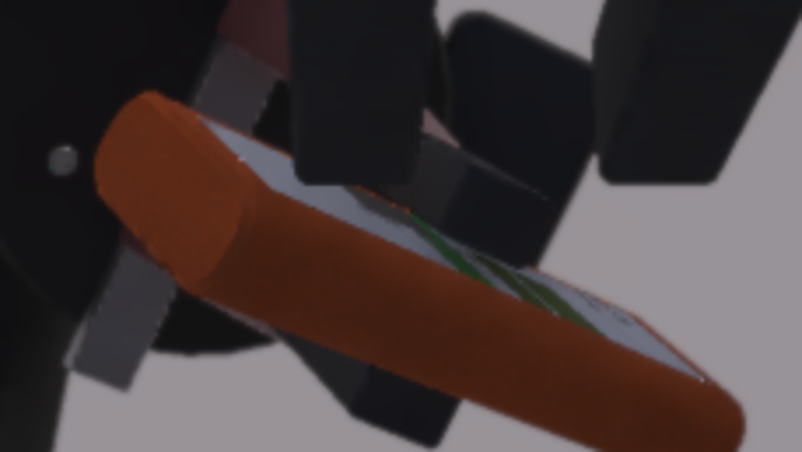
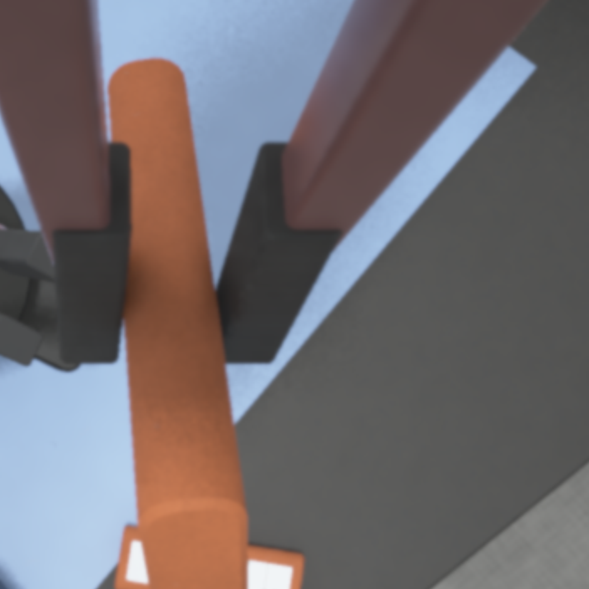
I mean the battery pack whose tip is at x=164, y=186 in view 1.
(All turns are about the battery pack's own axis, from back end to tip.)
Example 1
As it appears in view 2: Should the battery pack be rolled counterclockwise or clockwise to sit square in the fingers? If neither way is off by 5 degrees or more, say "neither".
clockwise
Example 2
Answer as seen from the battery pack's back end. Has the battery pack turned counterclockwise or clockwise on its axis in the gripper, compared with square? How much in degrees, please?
8 degrees counterclockwise
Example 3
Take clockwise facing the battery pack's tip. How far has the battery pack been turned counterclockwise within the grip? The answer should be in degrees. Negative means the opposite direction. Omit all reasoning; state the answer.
-8
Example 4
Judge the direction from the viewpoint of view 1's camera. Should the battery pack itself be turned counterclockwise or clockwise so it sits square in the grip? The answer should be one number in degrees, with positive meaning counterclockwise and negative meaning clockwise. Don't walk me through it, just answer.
8
